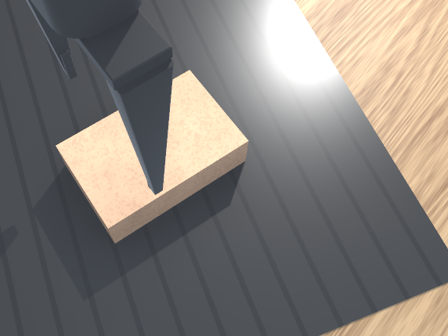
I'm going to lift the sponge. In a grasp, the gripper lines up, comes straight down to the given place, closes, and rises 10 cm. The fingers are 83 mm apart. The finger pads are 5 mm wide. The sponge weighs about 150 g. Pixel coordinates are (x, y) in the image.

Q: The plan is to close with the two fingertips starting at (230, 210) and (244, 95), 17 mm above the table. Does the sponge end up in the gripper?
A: No
